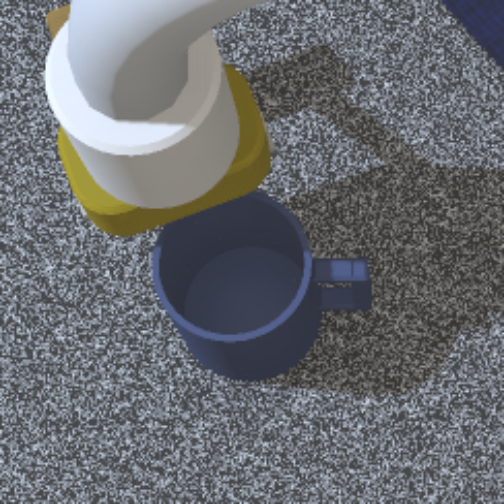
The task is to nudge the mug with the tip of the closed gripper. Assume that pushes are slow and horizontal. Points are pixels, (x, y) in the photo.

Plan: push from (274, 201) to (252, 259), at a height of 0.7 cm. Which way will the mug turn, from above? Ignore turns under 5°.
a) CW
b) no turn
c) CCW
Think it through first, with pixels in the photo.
In the photo, it goes mostly down.
The center of mass is at (254, 292). Projected to the push's height, it's at (260, 308).
The push's line passes left of the center of mass.
Pushing down, left of the center of mass, turns it counterclockwise.
Answer: c
